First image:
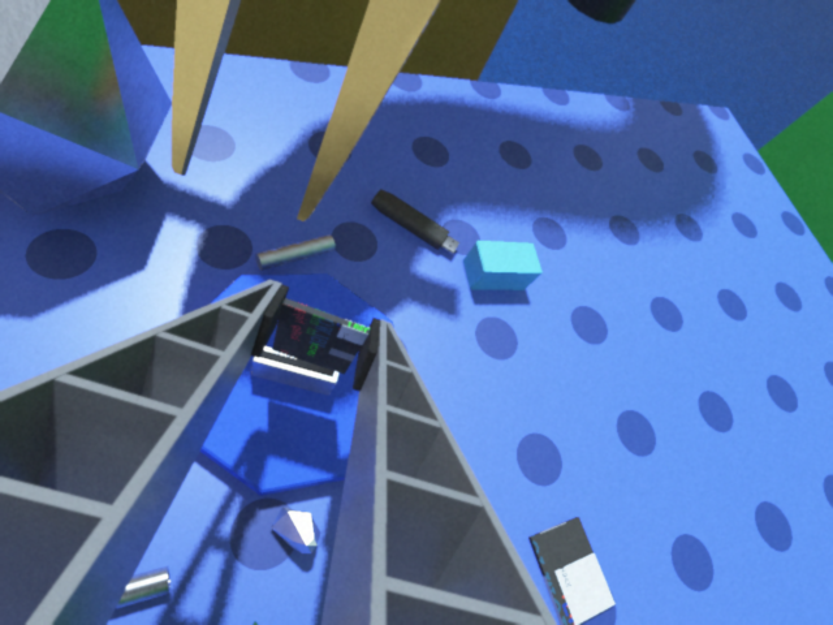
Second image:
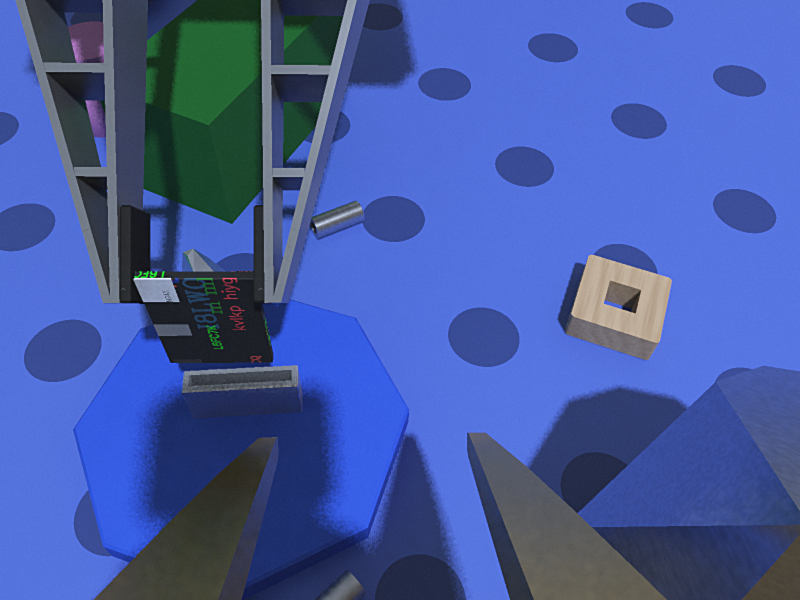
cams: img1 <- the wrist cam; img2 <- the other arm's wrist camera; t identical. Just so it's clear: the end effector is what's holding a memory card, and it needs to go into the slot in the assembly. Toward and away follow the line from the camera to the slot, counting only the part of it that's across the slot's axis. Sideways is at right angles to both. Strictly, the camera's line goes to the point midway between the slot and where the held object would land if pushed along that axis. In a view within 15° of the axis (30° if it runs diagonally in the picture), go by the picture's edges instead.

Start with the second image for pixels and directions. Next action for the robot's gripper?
Twist the memory card 3.2° counterclockwise, as seen from its top. Move the memory card 2.6 mm right and 1.6 mm towards the camera. Then slide it straight in.
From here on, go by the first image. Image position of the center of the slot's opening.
x=298, y=363
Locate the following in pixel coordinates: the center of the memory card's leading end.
x=309, y=359
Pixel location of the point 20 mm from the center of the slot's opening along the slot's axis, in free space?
x=306, y=339
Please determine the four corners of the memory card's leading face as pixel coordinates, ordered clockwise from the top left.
x=274, y=344, x=346, y=368, x=344, y=374, x=271, y=350
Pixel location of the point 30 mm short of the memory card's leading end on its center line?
x=325, y=319
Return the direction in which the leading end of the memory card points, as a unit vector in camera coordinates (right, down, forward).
[-0.33, 0.44, 0.83]
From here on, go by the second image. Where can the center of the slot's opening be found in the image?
x=240, y=377
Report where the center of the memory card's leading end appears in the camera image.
x=222, y=359
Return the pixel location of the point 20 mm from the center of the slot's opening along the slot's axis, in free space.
x=226, y=332
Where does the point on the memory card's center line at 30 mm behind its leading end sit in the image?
x=196, y=280
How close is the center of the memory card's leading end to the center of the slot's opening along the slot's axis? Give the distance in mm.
7.6 mm
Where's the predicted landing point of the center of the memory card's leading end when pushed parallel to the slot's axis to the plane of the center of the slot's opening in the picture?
x=228, y=375
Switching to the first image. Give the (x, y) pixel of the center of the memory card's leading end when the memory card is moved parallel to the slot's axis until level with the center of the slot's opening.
x=306, y=368
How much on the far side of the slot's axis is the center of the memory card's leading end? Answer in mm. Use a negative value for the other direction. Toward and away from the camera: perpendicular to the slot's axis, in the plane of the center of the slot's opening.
-0.5
